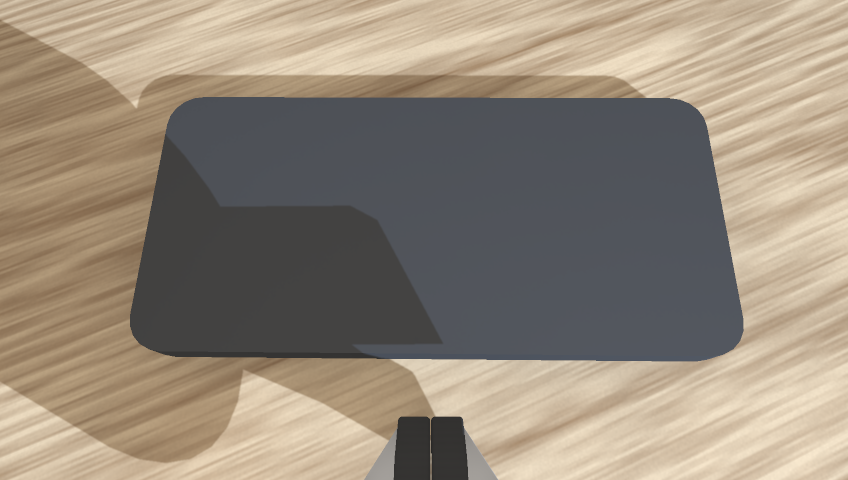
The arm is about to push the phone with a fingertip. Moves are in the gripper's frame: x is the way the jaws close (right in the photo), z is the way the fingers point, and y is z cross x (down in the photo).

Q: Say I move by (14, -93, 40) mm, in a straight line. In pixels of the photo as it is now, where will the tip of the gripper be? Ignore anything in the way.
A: (481, 28)

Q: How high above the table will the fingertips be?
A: 23 mm

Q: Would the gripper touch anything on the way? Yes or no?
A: Yes

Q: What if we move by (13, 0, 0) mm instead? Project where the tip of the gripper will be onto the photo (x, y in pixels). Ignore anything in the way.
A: (487, 434)

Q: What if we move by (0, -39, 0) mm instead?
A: (429, 272)

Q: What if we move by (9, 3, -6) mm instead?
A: (473, 462)
